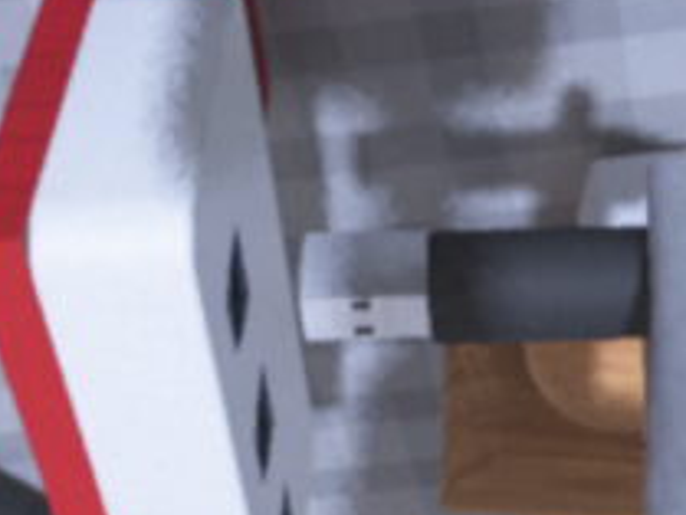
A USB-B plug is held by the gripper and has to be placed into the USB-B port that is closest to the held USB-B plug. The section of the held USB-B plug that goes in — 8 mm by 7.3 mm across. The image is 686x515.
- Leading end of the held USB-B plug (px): (305, 290)
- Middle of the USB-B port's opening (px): (237, 294)
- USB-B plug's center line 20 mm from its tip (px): (515, 285)
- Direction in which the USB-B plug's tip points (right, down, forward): [-1.00, 0.02, -0.03]
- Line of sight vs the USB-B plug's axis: 82.3°
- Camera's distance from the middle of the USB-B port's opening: 15.9 cm
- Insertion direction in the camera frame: [-1.00, 0.02, -0.03]
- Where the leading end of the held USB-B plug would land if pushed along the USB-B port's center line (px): (237, 292)

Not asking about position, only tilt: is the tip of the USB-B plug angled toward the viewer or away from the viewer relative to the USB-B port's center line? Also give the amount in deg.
0.1° toward

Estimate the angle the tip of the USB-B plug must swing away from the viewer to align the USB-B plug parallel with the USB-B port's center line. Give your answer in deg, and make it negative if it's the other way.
0.1

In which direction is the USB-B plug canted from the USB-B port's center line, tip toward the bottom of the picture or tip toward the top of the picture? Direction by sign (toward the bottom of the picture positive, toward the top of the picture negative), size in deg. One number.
0.0
